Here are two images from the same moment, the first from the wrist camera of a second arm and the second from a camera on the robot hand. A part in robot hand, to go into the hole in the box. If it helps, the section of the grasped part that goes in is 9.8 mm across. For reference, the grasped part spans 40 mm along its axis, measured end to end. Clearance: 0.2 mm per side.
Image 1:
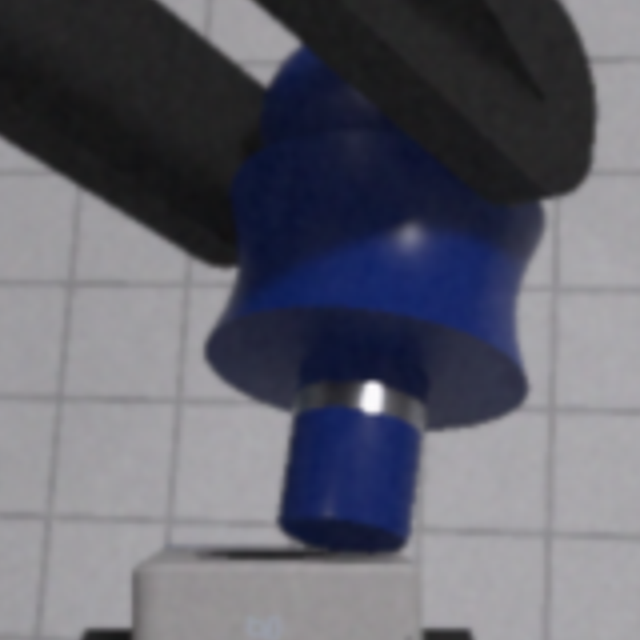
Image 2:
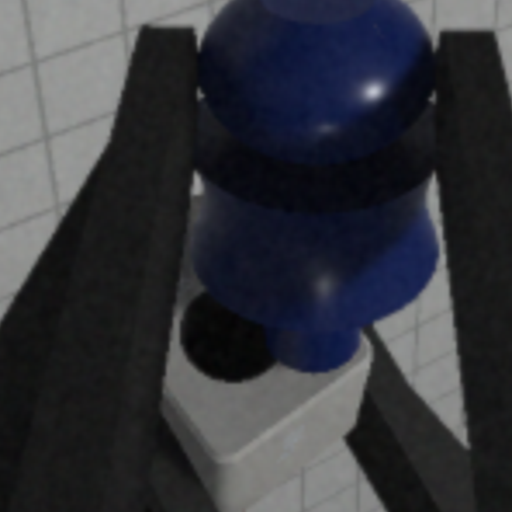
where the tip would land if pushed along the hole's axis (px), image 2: [311, 347]
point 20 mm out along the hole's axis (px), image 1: [266, 293]
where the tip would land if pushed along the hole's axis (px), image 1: [342, 560]
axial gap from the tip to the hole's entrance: 2 mm
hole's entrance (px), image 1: [266, 555]
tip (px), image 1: [342, 537]
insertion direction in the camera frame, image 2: [-0.08, 0.69, 0.72]
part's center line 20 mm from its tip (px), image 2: [315, 181]

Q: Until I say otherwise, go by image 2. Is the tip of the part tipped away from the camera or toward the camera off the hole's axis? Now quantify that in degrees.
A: 18° toward

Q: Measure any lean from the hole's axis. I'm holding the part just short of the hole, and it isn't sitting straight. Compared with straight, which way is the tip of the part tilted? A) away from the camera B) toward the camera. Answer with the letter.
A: B
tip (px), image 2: [313, 339]

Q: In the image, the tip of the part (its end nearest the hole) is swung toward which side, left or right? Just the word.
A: right

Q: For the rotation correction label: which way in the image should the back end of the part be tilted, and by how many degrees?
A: Right, 6°
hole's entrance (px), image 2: [233, 331]
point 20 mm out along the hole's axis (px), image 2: [242, 226]
